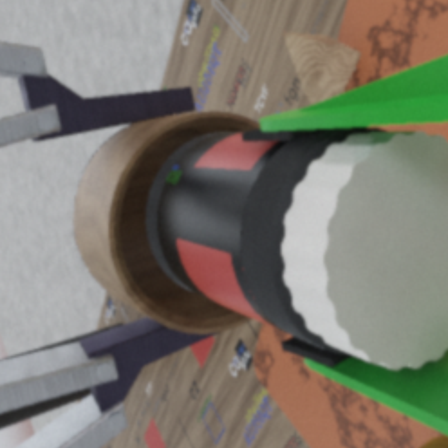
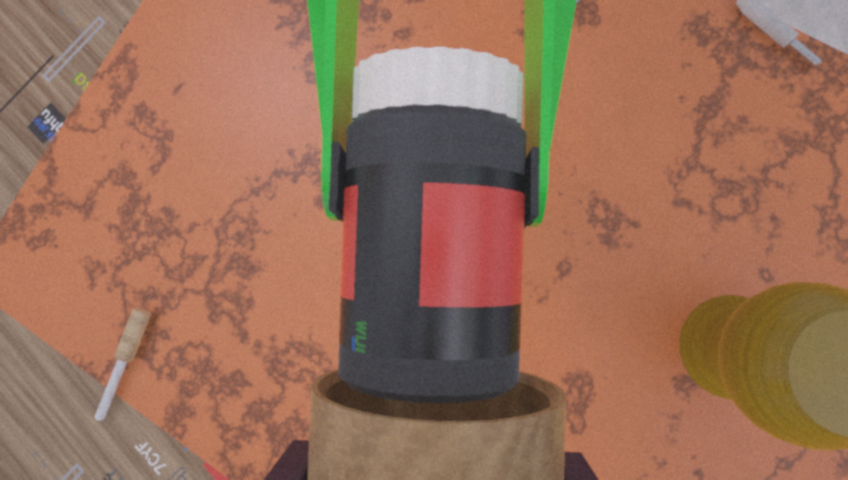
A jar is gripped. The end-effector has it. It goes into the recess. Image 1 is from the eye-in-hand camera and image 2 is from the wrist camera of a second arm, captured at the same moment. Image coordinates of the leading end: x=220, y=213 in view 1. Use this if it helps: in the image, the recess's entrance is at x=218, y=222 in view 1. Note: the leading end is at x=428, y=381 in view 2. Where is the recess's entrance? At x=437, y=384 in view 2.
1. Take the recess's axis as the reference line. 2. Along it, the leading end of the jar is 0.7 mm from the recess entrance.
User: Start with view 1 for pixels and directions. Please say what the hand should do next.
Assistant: It's lined up and straight, so slide it straight in.
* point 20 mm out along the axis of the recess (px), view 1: x=256, y=229
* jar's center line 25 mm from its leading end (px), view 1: x=269, y=222
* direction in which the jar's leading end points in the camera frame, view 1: [-0.56, -0.01, 0.83]
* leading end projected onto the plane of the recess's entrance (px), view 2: x=428, y=383
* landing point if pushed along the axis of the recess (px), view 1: x=219, y=212

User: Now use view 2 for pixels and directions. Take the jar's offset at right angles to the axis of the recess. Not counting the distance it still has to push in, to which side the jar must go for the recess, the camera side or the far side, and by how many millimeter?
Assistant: To the camera side, 0.8 mm.

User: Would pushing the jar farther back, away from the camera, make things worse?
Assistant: Yes
